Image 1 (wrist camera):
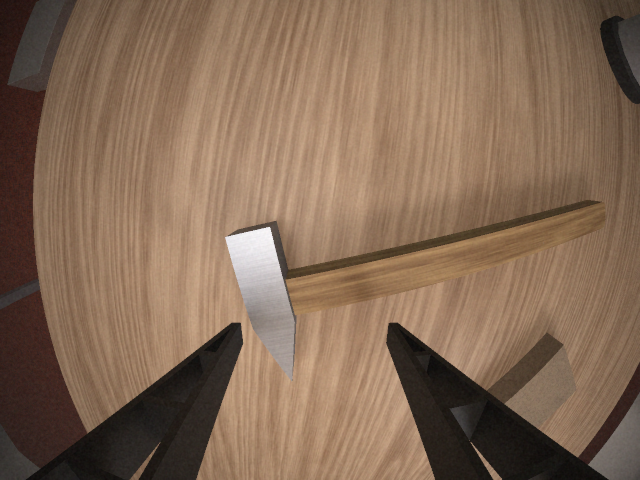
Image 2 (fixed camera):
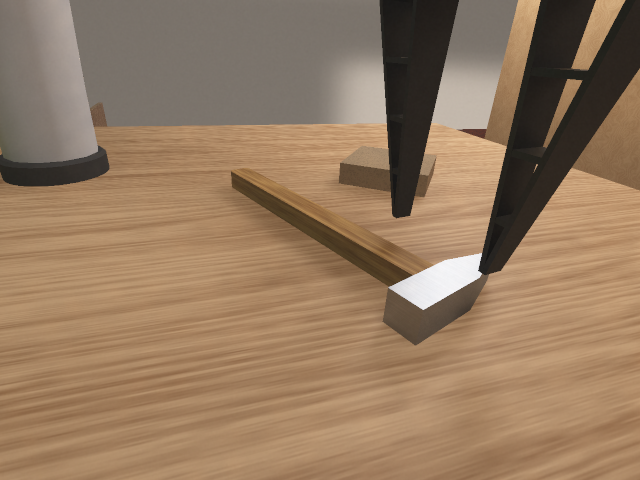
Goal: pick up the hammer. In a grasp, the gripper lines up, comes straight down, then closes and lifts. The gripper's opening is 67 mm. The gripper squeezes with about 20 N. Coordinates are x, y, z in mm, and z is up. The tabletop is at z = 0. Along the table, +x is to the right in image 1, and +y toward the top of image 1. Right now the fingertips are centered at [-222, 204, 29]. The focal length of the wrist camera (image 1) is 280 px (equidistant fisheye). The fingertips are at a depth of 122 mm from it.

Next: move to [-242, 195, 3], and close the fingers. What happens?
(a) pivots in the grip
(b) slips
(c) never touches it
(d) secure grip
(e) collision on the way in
d
